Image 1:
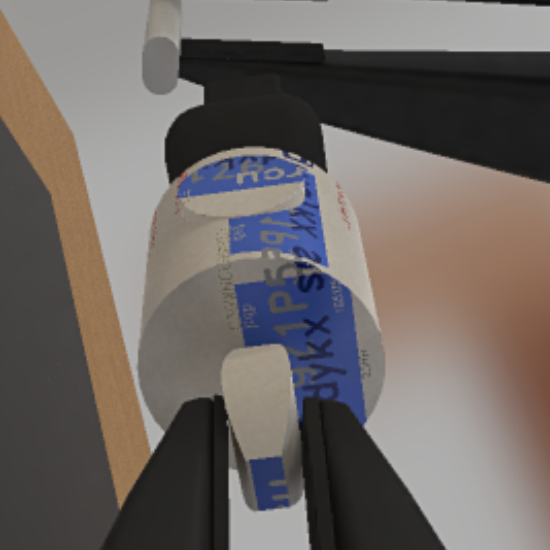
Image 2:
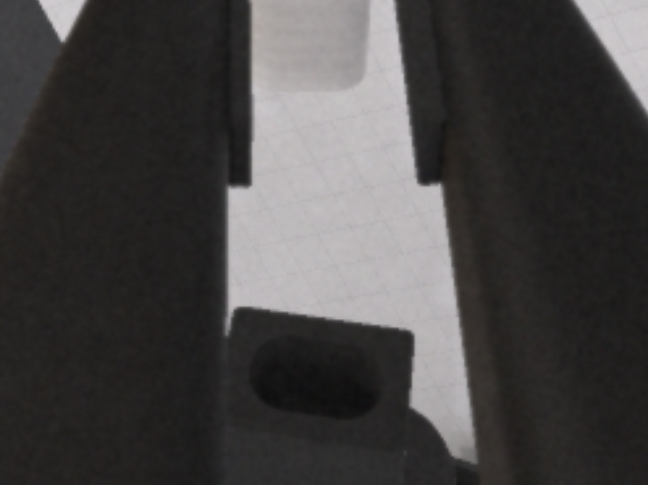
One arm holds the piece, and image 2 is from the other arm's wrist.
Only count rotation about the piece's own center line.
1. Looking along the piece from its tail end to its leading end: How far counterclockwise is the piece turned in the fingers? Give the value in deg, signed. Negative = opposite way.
10

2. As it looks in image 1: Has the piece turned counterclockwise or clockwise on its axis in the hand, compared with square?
Counterclockwise

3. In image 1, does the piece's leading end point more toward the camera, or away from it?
Away

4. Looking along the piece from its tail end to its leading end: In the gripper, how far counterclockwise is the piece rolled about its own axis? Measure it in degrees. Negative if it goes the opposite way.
10
